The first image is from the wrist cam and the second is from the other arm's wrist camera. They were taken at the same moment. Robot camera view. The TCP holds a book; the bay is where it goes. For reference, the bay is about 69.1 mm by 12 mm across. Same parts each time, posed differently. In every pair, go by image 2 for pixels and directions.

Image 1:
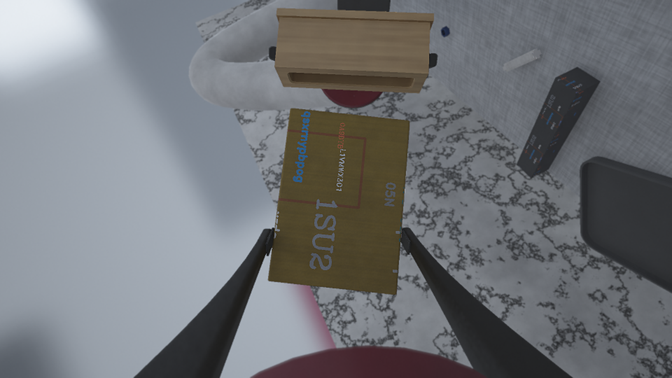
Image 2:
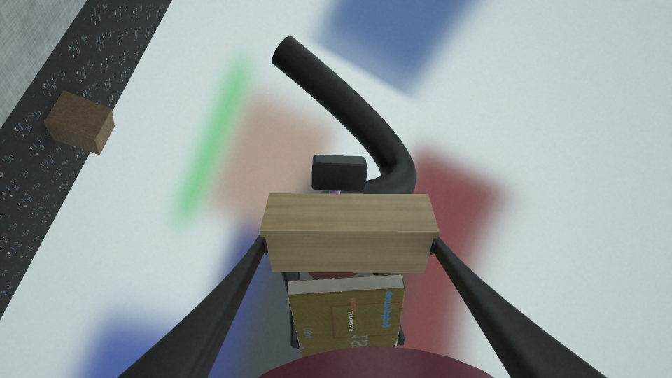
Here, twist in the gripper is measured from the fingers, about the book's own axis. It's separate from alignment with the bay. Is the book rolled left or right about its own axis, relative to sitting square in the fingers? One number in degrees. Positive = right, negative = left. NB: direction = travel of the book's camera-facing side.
-1

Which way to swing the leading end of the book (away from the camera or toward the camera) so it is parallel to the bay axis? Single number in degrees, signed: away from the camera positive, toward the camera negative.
0

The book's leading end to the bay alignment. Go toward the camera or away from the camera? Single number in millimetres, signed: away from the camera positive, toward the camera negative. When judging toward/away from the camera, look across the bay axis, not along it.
+6.7

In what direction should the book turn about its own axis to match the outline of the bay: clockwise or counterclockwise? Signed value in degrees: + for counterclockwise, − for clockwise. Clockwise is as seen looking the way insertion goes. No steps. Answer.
+3

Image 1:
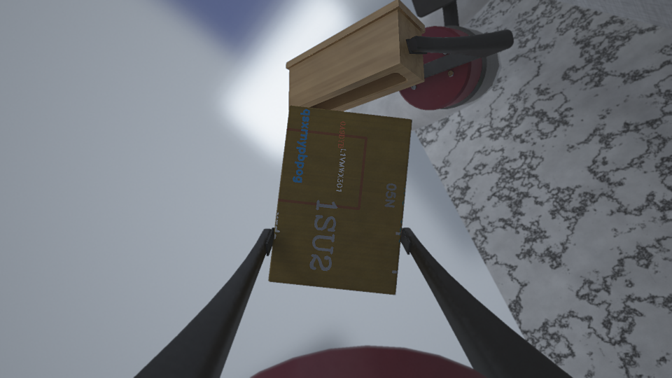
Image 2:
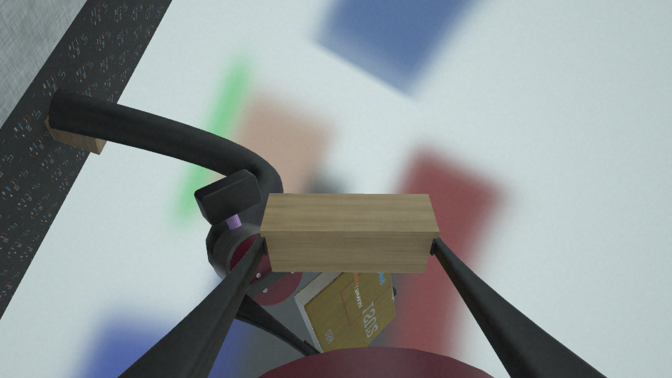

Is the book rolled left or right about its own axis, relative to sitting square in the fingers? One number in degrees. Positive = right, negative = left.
0

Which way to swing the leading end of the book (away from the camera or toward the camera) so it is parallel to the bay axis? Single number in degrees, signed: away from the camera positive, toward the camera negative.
0

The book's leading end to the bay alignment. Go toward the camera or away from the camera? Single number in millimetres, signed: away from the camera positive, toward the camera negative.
-3.7

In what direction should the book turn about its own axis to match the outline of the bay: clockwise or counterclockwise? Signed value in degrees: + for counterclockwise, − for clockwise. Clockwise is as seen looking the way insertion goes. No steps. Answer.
+43

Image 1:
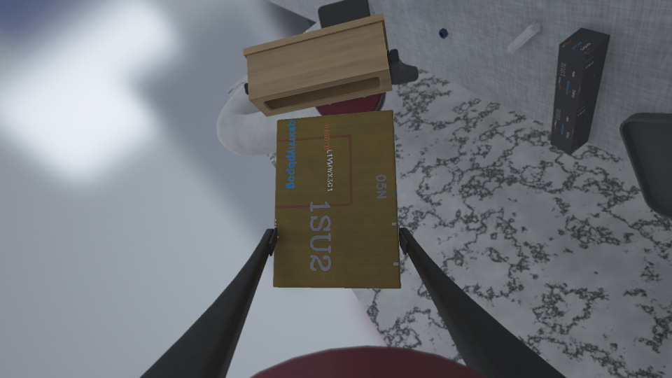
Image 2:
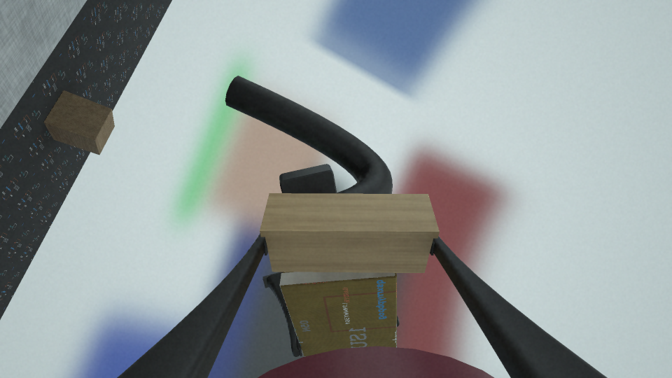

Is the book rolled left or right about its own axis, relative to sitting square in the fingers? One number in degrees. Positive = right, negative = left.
-13

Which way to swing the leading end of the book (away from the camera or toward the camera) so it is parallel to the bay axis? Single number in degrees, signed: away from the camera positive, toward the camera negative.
-2

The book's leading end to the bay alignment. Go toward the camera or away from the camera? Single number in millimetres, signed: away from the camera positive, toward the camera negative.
+2.6

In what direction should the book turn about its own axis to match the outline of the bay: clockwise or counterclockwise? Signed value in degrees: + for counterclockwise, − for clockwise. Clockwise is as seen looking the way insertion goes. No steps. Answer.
+2

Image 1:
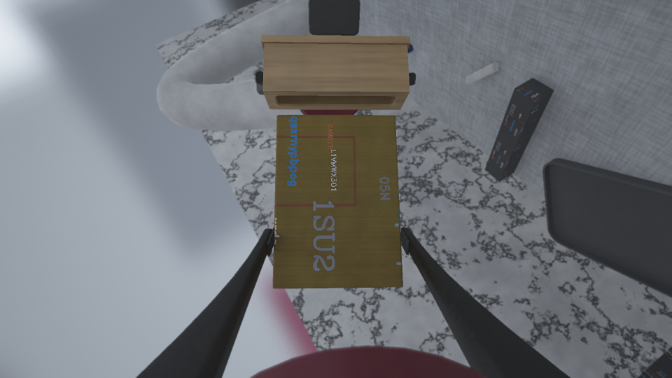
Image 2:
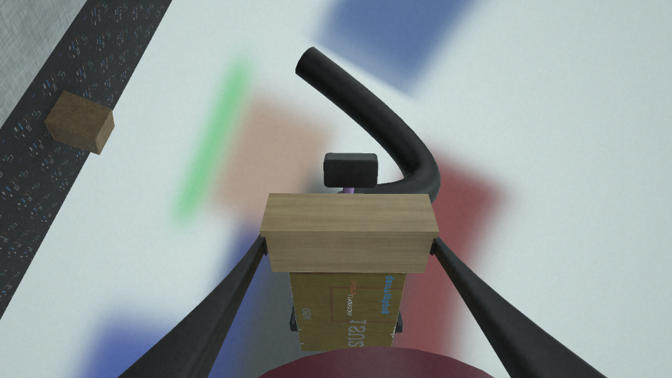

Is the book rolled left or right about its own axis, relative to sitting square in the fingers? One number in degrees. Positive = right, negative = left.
0

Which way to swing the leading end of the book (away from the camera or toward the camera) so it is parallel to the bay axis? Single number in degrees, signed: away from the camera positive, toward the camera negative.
0

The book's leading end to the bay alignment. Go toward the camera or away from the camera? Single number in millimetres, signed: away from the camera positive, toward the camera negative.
0.0

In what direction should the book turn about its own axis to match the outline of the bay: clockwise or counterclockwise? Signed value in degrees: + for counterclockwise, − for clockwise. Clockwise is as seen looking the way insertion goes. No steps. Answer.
0

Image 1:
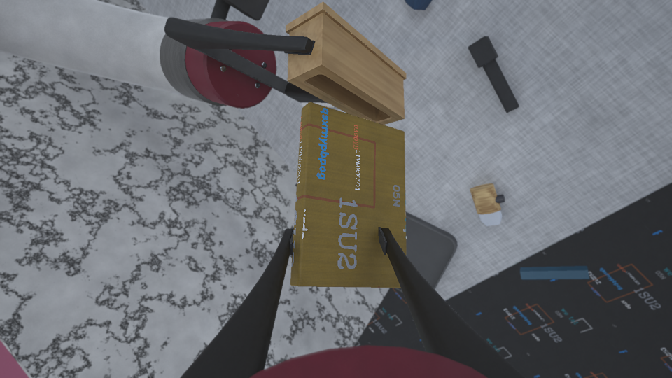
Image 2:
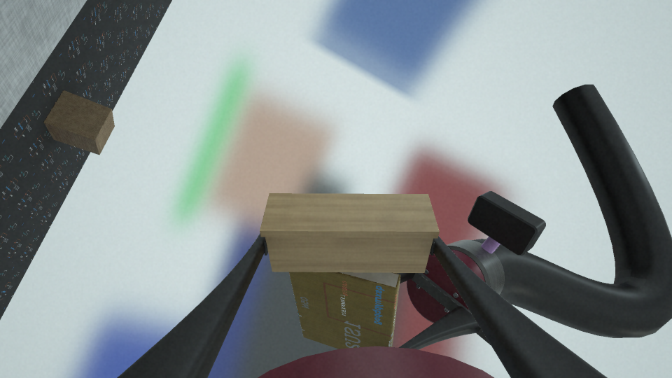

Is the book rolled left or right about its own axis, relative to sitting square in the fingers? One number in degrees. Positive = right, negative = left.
+29

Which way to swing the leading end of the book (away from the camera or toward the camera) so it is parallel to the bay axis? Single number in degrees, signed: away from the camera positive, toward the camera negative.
0

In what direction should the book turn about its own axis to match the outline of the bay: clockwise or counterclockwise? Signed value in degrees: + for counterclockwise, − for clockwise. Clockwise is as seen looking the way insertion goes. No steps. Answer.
-19
